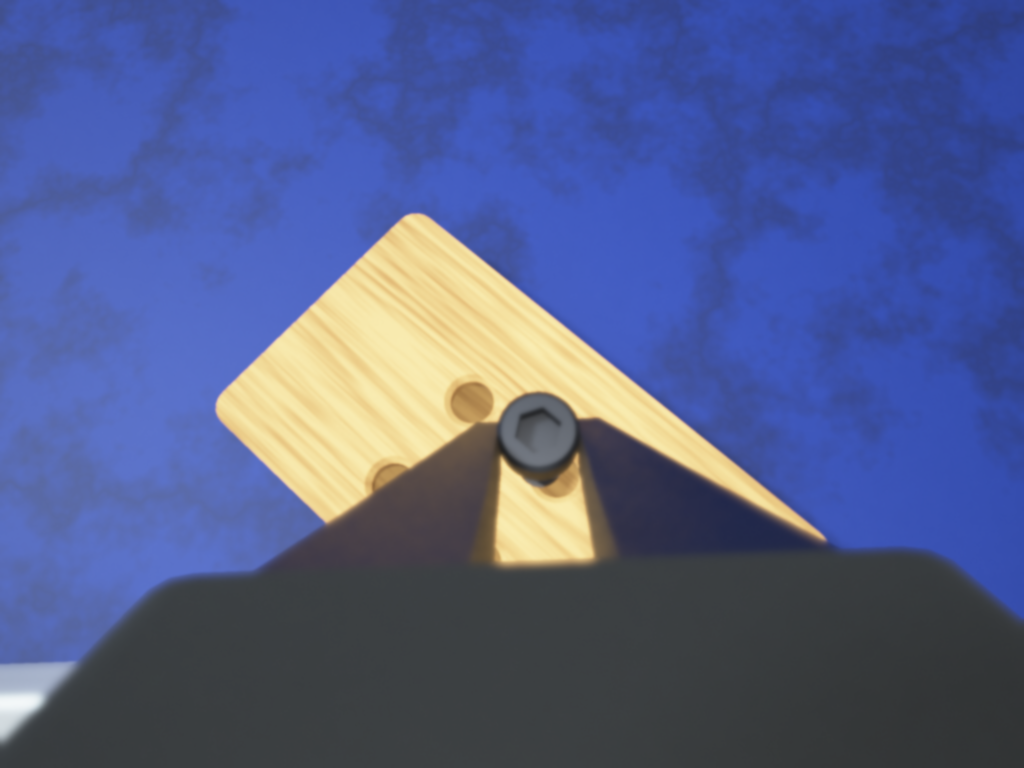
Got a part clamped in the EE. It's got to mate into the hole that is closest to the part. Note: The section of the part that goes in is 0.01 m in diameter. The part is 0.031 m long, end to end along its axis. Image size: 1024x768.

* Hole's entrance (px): (556,474)
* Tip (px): (539,466)
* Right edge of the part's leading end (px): (561,465)
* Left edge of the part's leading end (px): (517,466)
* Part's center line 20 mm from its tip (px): (538,444)
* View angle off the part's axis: 12°
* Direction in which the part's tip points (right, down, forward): [0.04, 0.31, 0.95]
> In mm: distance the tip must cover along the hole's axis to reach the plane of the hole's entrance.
Hard to tell when looking along the axis: about 11 to 32 mm. A look from the side would settle it.
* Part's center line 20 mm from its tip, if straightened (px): (538,444)
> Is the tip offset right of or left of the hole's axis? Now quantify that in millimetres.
4.0 mm left
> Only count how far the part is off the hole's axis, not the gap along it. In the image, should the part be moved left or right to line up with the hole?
Right
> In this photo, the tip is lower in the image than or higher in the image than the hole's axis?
Lower
